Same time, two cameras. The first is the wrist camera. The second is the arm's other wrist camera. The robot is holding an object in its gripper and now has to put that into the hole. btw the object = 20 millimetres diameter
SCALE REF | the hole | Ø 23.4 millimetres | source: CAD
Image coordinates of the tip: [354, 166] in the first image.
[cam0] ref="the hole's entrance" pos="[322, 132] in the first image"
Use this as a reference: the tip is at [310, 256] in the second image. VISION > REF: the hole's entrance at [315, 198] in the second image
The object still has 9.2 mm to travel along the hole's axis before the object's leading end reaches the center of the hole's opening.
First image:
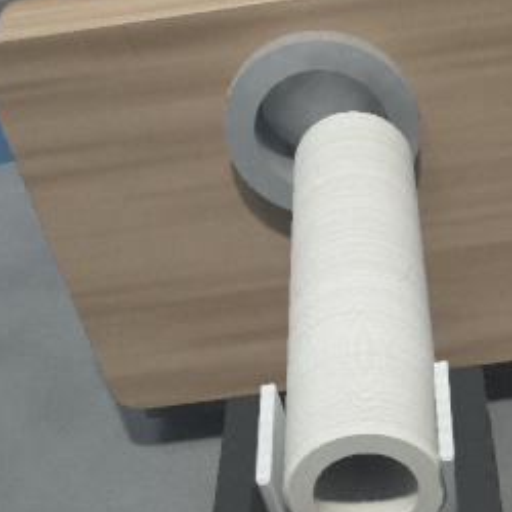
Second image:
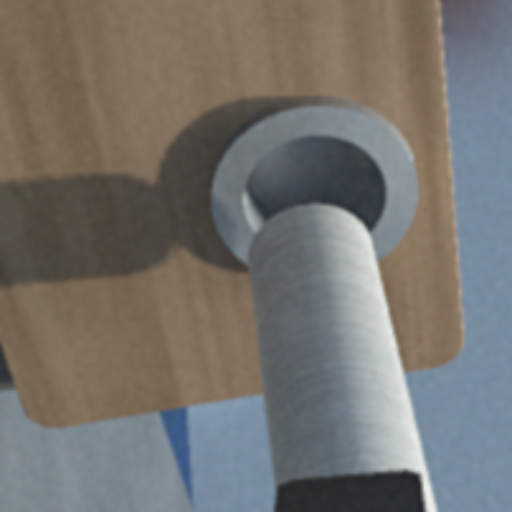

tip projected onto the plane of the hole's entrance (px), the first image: [354, 139]
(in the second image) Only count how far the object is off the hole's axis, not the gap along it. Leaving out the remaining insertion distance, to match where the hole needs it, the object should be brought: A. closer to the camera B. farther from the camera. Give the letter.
A
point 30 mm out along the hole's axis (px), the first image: [316, 228]
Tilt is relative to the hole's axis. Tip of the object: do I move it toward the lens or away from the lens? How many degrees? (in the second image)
Away from the lens, 2.0°
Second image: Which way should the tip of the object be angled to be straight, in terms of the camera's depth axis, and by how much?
Away from the camera, 2.0°
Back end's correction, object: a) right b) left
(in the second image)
b
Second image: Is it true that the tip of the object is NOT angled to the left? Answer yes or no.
no
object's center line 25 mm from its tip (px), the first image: [357, 246]
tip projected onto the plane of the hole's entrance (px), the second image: [306, 226]
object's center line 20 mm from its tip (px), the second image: [323, 333]
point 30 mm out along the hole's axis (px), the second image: [330, 302]
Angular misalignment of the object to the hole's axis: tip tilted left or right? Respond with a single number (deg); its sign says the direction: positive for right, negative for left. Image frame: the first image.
-1.6
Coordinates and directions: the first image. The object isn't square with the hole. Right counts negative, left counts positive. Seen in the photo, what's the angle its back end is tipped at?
-1.6°
